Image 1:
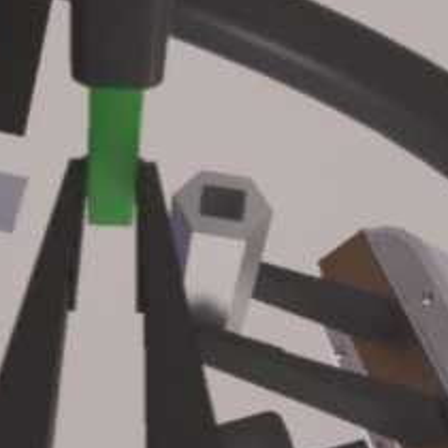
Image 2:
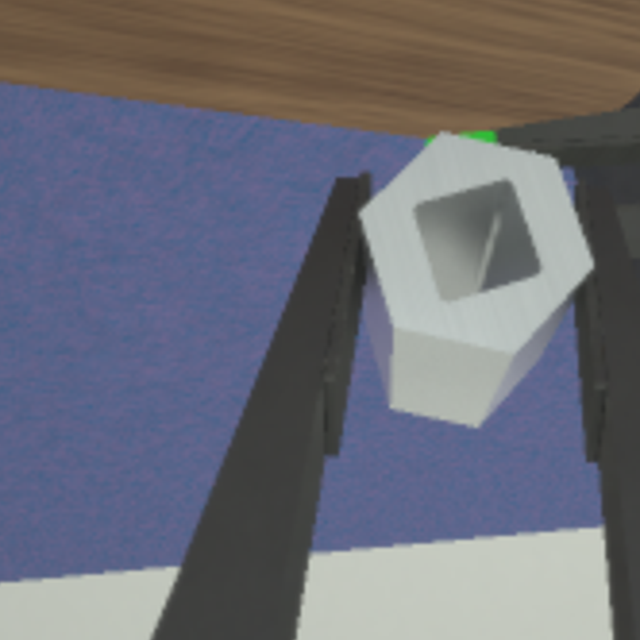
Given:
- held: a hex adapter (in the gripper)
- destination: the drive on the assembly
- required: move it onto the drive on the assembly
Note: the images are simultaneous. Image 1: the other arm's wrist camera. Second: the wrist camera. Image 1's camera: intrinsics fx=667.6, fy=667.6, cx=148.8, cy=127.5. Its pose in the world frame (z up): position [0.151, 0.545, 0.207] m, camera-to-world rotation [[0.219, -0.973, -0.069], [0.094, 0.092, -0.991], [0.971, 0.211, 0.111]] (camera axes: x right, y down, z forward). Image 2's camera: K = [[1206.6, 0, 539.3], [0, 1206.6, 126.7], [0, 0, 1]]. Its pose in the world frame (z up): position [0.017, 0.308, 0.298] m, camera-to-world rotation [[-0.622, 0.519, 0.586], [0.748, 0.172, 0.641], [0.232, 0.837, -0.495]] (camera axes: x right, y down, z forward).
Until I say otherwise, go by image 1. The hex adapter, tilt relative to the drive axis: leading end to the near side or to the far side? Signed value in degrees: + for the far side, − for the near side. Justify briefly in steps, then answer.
Leading end at (222,202)
30 mm back along its center line: (206,287)
If it were straight, that would be at (205,281)
The difference has a component of 5.7 px to the near side
At about 3.38 px/mm, that's 5.7 / 3.38 = 1.7 mm
Its rear end leans asin(1.7 / 30) = 3° that way, so its leading end points to the far side
Final answer: 3

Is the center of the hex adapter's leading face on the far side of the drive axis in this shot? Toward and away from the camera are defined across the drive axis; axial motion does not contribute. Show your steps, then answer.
Image 1: leading end at (222,202), drive at (110,208)
Image 2: leading end at (451,342), drive at (464,165)
Let g be the gap along the axis, d the offset away from image 1's camera, and s the offset to the right in image 1
s ≈ 23.6 mm
In image 1 it looks -2.3 mm out along the axis: 0.65 g - 0.76 d + 0.1 s = -2.3
In image 2 it looks -1.3 mm across the axis (right is positive): -0.96 d + 0.28 s = -1.3
Solving: g = 2.5 mm, d = 8.2 mm
Final answer: Yes

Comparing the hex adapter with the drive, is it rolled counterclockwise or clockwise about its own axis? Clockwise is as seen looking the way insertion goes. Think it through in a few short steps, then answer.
Across its leading end, its midline runs from (175,194) to (270,210)
Matched to the drive, that would run from (175,200) to (270,204)
So it's rolled about 10° counterclockwise
Final answer: Counterclockwise
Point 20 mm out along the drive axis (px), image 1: (108,265)
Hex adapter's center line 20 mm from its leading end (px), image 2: (460,305)
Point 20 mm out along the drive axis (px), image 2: (465,109)
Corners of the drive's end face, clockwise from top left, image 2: (425,138), (493,129), (503,193), (434,202)
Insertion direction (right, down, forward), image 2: [-0.06, 0.37, 0.93]
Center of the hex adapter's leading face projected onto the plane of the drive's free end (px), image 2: (451,346)
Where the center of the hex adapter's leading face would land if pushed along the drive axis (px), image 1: (224,195)

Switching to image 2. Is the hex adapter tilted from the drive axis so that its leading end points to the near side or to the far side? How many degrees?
0°
